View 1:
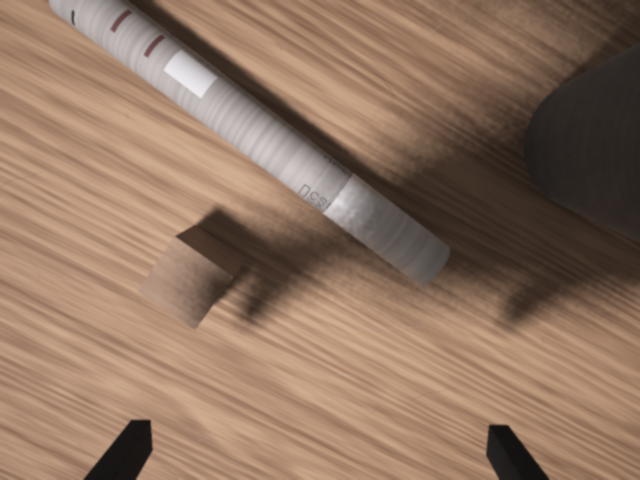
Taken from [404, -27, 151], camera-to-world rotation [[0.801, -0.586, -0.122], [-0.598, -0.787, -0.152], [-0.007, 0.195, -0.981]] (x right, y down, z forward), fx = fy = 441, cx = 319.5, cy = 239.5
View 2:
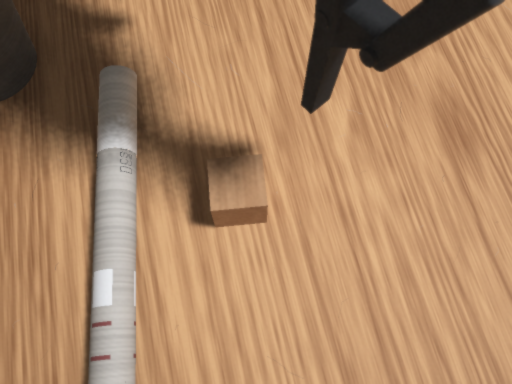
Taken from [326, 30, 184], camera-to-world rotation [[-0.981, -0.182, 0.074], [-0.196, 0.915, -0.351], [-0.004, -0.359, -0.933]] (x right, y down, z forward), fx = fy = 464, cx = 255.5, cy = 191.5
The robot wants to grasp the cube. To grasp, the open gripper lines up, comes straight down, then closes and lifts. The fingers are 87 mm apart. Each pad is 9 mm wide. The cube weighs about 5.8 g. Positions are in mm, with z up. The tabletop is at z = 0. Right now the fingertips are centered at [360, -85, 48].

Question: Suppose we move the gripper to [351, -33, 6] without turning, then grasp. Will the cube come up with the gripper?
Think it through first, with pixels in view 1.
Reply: Open fingertips: [81, 258] and [337, 262]
Their height above the table: 6 mm
Way in: clear.
The fingers overlap it by 16 mm from their tips.
Width at the pads: 27 mm
Once gripped, the pads press on it about 10° from head-on.
Weight: about 5.8 g
Center of mass: [195, 274], 4 mm horizontally from the middle of where it's gripped
The pads can hold that.
Answer: Yes
